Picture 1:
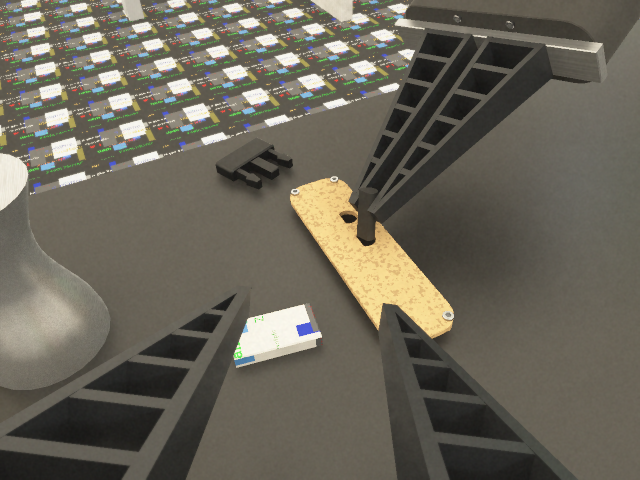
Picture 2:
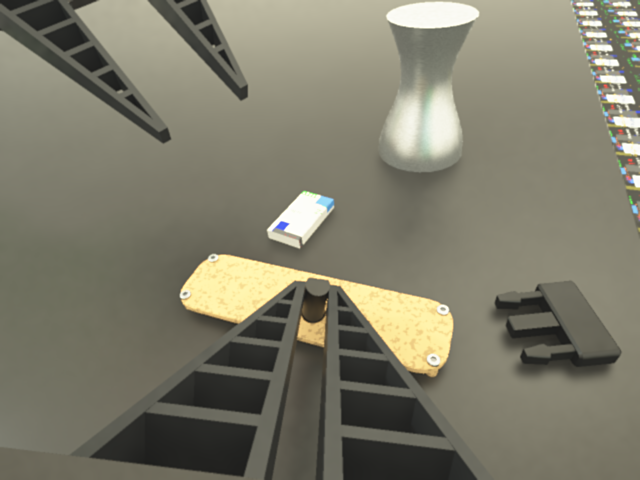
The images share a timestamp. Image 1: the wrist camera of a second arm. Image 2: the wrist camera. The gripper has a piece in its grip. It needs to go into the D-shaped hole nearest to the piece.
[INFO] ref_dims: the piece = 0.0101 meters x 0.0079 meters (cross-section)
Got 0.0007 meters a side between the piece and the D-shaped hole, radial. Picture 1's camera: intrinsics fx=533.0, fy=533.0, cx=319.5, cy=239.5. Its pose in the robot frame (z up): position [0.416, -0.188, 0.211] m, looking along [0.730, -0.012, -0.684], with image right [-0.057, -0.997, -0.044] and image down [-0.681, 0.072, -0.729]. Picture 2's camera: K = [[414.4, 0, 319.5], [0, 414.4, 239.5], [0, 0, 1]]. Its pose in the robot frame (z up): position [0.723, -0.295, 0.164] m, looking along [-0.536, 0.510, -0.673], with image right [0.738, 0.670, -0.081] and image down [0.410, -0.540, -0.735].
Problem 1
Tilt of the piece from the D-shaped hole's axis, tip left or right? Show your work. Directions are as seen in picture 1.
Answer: Tip at (365, 237)
20 mm back along its center line: (367, 203)
If it were straight, that would be at (366, 209)
The difference has a component of 1.3 px right
At about 1.89 px/mm, that's 1.3 / 1.89 = 0.7 mm
Its top leans asin(0.7 / 20) = 2° that way, so its tip points left
=> Left
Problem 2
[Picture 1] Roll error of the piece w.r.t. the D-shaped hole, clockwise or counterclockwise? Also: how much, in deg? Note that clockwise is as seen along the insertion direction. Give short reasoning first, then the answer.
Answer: Across its tip, its midline runs from (359, 233) to (371, 240)
Matched to the D-shaped hole, that would run from (361, 233) to (370, 240)
So it's rolled about 14° counterclockwise
=> 14° counterclockwise
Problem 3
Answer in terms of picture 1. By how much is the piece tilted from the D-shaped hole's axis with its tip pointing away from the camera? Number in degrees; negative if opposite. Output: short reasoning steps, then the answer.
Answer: Tip at (365, 237)
20 mm back along its center line: (367, 203)
If it were straight, that would be at (366, 209)
The difference has a component of 7.1 px away from the camera
At about 1.2 px/mm, that's 7.1 / 1.2 = 5.9 mm
Its top leans asin(5.9 / 20) = 17° that way, so its tip points toward the camera
=> -17
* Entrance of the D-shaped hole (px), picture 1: (365, 239)
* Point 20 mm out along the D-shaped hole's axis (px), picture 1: (366, 211)
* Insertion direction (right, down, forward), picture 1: [0.04, 0.73, 0.68]
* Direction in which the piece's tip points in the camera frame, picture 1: [-0.02, 0.90, 0.44]
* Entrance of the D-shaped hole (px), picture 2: (313, 313)
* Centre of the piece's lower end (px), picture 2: (313, 311)
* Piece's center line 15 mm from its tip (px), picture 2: (315, 297)
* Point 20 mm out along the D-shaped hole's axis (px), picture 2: (309, 285)
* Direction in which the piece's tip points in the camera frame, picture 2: [-0.08, 0.54, 0.83]
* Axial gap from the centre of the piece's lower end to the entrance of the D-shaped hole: 1.6 mm
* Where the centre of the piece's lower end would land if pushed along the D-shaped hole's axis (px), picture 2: (313, 313)
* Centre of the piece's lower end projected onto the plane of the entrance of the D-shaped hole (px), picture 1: (365, 239)
